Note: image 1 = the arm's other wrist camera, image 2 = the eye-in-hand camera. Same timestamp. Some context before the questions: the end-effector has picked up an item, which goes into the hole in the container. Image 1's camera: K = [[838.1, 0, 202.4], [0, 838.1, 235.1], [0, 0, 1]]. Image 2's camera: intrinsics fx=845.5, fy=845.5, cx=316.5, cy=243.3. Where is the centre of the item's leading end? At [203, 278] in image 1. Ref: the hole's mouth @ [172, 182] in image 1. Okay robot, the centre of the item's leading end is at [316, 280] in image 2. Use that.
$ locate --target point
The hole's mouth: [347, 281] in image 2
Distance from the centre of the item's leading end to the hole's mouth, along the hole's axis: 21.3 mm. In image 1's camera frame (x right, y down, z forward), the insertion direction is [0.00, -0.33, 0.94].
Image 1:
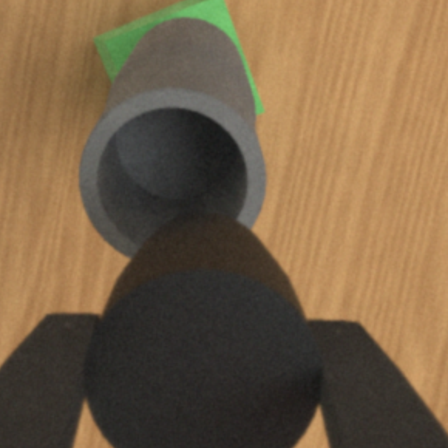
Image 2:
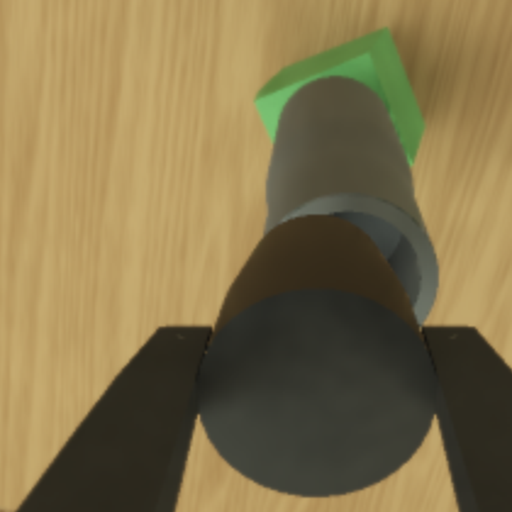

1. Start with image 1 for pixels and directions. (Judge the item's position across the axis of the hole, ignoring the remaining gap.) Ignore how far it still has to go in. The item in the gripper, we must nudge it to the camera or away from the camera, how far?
To the camera, 8.7 mm.
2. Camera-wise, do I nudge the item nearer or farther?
nearer
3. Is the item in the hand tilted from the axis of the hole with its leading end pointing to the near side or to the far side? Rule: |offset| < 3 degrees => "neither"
neither
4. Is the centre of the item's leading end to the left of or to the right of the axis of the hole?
right
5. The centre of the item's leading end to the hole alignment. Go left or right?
left
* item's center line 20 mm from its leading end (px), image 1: [203, 334]
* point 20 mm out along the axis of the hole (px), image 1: [167, 218]
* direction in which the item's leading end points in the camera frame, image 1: [0.00, -0.31, 0.95]
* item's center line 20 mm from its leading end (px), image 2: [316, 344]
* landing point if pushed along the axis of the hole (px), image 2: [316, 233]
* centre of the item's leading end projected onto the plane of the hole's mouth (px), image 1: [203, 232]
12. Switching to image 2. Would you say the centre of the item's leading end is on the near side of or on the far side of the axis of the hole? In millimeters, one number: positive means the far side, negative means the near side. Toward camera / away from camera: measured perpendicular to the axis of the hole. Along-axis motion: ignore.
-9.2
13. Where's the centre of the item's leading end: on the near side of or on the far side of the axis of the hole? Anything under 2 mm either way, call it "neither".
near side
